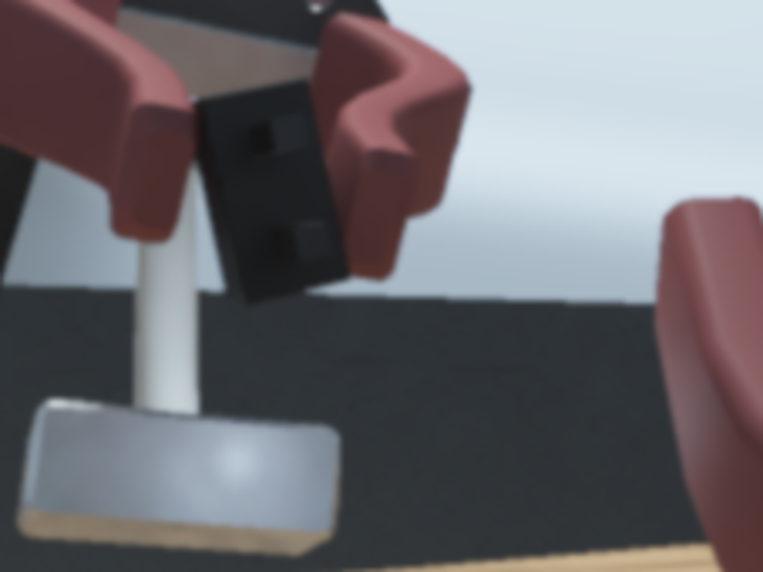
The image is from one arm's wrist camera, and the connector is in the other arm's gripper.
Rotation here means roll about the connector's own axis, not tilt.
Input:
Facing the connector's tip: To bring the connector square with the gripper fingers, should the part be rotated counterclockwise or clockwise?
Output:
clockwise
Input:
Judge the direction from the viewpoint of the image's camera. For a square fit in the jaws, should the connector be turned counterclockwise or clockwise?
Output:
clockwise
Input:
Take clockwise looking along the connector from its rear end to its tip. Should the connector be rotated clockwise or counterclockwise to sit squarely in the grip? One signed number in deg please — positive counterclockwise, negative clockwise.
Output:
+23
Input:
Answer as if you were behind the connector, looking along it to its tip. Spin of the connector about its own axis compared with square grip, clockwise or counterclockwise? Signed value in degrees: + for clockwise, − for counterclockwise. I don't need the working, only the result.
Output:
+23
